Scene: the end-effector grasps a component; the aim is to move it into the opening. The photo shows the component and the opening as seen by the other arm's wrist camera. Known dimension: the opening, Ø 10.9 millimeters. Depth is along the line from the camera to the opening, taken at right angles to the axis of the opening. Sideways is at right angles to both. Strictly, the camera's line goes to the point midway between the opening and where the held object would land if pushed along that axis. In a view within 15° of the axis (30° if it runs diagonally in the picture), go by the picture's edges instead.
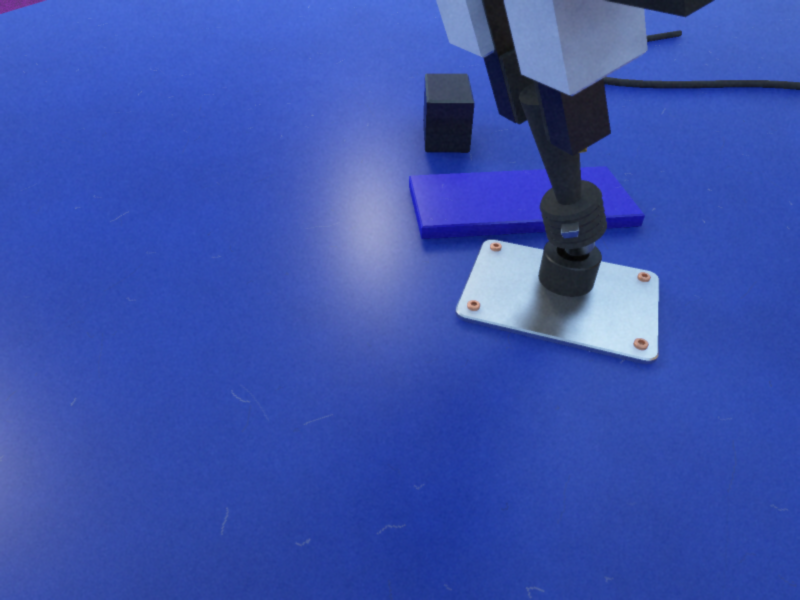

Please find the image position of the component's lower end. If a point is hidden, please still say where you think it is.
x=579, y=246
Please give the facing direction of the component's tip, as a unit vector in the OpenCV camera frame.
[0.36, 0.68, 0.64]
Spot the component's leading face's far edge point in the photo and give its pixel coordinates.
x=581, y=237
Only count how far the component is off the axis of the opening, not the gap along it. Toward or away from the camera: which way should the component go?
Toward the camera
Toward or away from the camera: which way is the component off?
Away from the camera
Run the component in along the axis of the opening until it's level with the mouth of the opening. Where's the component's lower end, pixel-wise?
x=578, y=251
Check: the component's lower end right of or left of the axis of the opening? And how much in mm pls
1.8 mm right
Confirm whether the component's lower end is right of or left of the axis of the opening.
Right
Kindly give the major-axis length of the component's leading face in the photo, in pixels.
29
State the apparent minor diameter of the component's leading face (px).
18
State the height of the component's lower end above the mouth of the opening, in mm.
1.9
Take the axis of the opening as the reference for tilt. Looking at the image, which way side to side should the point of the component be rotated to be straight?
Left
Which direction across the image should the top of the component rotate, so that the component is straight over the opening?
Right
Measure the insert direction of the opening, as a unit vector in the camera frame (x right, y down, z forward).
[-0.01, 0.75, 0.66]
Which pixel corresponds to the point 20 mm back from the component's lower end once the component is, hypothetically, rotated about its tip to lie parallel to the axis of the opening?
x=593, y=194
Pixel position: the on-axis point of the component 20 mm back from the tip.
x=569, y=199
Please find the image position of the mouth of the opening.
x=572, y=251
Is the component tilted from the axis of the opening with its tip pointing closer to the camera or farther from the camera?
Farther
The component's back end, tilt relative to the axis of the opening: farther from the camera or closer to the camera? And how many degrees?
10 degrees closer
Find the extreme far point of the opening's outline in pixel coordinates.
x=575, y=243
